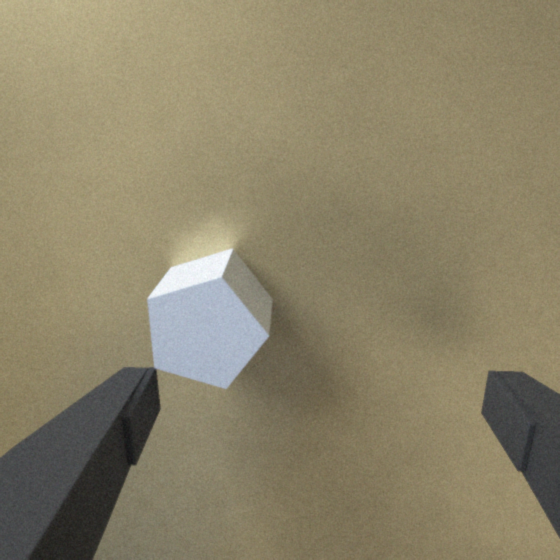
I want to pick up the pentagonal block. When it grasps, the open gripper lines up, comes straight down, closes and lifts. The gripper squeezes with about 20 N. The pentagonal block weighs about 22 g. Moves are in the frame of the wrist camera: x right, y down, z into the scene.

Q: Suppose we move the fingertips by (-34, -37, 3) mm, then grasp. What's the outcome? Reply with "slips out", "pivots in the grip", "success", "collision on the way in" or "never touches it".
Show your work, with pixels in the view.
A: Open fingertips: (58, 271) and (374, 273)
Their height above the table: 7 mm
Way in: clear.
The fingers overlap it by 21 mm from their tips.
Width at the pads: 30 mm
Once gripped, the pads press on it about 20° from head-on.
Weight: about 22 g
Center of mass: (211, 315), 12 mm horizontally from the middle of where it's gripped
The pads can hold that.
Answer: success
